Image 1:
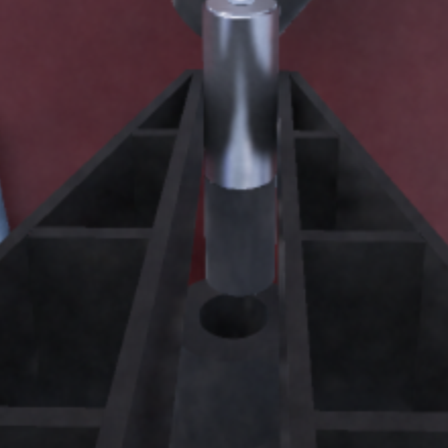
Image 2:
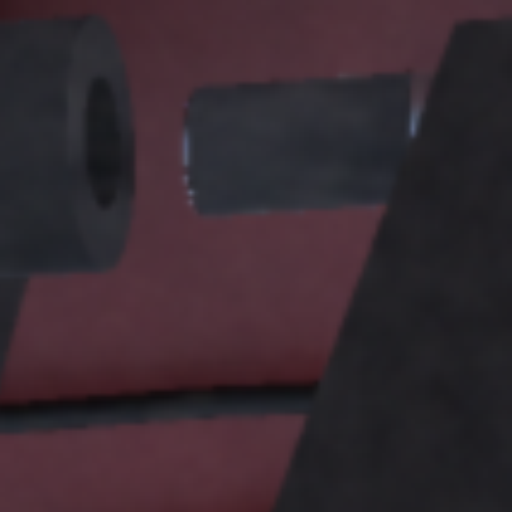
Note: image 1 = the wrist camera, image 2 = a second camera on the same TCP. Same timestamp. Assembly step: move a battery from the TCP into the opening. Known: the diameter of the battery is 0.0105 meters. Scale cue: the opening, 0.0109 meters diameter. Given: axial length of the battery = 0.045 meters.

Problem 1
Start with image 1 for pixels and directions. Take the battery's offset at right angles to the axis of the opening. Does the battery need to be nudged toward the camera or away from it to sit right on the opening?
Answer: Away from it
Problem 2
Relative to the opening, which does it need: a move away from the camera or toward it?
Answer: away
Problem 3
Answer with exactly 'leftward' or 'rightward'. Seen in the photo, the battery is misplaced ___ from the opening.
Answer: rightward
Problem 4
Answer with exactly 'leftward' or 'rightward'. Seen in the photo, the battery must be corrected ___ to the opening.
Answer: leftward
